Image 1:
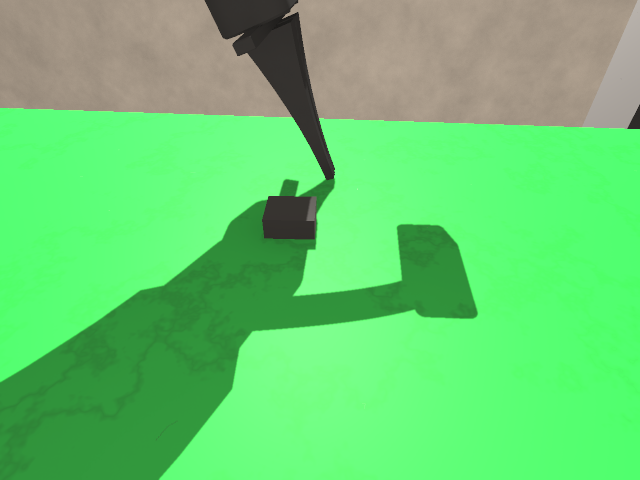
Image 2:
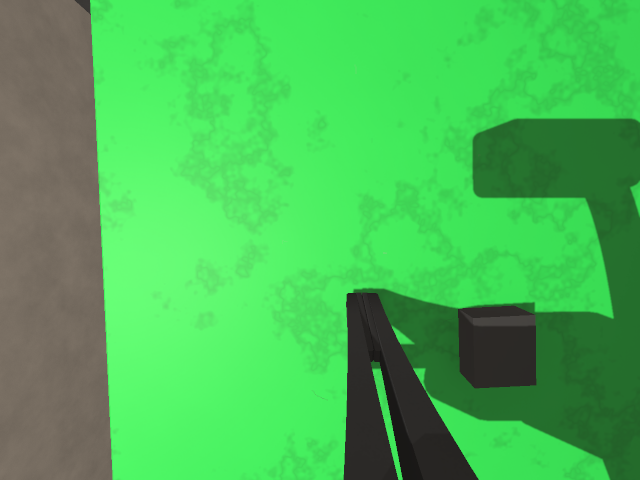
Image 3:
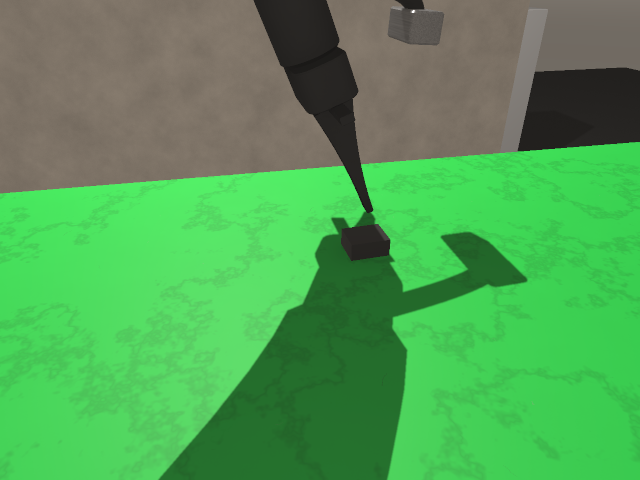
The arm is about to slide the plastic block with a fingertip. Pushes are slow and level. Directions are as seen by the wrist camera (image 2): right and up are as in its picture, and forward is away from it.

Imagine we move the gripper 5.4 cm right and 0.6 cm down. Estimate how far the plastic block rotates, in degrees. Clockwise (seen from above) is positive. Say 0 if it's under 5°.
26
